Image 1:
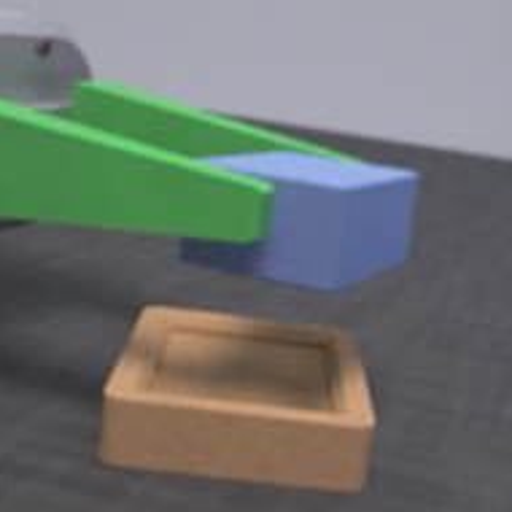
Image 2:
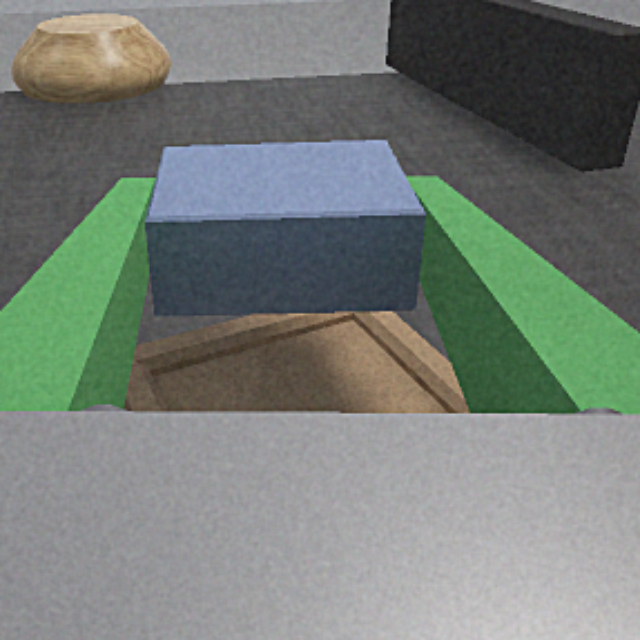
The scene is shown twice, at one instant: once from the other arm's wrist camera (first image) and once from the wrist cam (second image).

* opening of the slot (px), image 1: (245, 358)
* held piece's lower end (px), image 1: (299, 263)
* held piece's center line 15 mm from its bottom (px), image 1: (308, 192)
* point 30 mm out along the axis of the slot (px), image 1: (262, 222)
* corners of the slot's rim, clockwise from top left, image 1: (172, 316), (326, 335), (337, 411), (144, 388)
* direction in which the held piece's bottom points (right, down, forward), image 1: [-0.12, 0.96, 0.24]
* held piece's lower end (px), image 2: (279, 267)
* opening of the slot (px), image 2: (296, 383)
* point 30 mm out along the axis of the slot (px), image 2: (300, 255)
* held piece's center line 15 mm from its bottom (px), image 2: (279, 200)
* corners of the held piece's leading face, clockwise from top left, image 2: (173, 232), (378, 227), (410, 310), (159, 316)
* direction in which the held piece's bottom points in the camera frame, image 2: [0.04, 0.89, 0.45]
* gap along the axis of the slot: 22.5 mm
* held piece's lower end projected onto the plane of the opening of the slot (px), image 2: (278, 358)
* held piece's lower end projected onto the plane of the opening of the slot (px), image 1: (286, 364)
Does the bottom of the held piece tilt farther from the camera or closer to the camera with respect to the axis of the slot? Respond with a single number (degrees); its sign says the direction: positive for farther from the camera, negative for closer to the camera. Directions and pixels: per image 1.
-1.4
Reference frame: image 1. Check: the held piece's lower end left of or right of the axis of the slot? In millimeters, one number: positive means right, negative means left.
8.8
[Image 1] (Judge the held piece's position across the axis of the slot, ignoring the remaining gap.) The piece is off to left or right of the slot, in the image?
Right
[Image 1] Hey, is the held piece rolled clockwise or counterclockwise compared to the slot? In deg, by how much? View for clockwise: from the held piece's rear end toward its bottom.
23.8 degrees clockwise
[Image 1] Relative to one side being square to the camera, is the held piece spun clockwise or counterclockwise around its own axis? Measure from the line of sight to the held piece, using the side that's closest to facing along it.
clockwise
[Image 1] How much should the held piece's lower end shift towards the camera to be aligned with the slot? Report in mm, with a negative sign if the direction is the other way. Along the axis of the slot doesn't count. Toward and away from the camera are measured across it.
-0.1
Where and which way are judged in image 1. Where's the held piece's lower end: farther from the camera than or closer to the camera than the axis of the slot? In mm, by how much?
0.1 mm closer
